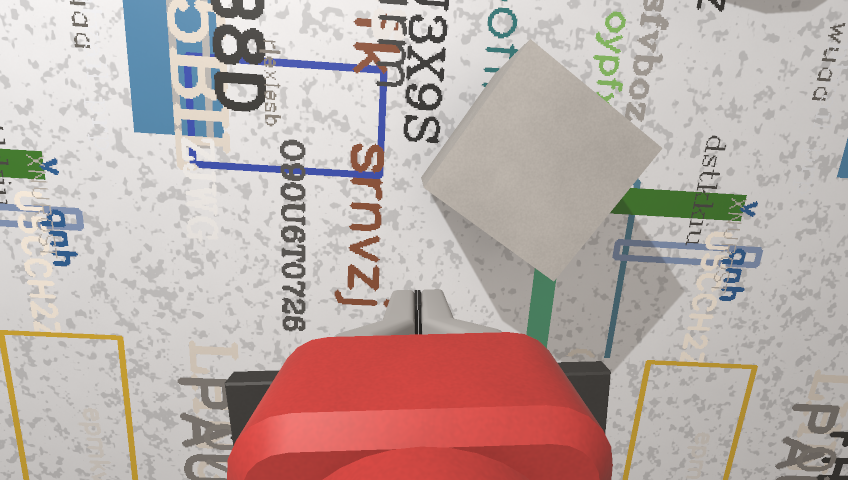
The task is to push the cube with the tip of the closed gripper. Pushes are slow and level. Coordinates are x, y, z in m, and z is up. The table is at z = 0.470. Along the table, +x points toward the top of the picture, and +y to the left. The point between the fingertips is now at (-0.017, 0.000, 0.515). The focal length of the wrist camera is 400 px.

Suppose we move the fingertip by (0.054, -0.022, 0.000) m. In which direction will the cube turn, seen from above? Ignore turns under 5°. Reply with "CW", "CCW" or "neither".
CW

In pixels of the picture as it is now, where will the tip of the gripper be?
(477, 180)

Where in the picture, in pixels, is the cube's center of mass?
(520, 165)

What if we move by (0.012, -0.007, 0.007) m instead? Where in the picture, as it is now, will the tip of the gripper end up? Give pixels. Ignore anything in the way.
(436, 293)

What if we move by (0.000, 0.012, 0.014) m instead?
(385, 331)

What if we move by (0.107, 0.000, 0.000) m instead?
(417, 25)

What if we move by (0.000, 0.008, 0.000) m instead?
(398, 316)

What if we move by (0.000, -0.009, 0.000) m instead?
(440, 315)
